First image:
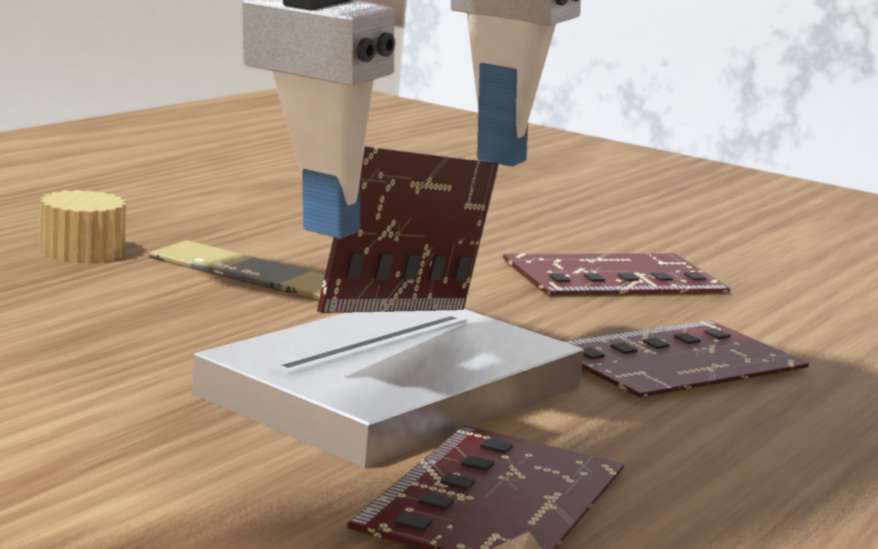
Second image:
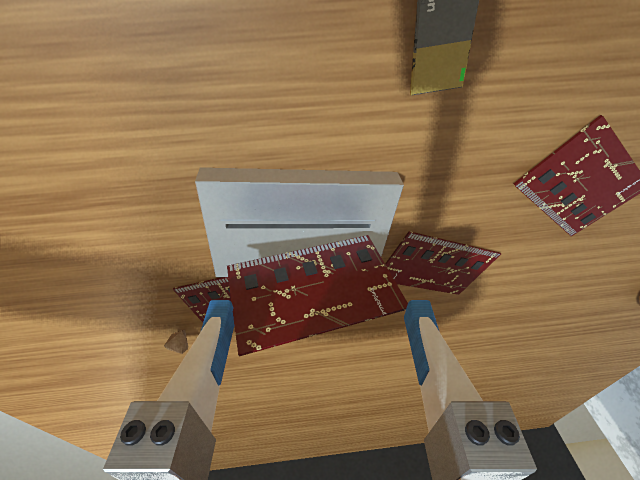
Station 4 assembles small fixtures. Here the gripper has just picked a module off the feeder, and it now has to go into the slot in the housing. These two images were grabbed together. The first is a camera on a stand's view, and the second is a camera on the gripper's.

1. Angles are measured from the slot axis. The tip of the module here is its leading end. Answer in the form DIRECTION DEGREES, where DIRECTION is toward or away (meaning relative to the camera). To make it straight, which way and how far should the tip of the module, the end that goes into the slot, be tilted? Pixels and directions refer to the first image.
away 8
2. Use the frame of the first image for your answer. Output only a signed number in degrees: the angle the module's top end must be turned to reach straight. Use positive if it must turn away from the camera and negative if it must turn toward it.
-8
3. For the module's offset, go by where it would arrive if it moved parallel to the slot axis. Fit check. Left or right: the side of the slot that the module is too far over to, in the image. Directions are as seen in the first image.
Right
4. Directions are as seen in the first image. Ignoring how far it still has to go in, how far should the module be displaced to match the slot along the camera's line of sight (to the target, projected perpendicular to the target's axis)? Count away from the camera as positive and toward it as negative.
+4 mm
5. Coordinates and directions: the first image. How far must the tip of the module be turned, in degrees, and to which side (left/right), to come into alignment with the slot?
8 degrees, right
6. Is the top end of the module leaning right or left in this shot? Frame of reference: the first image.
Right.
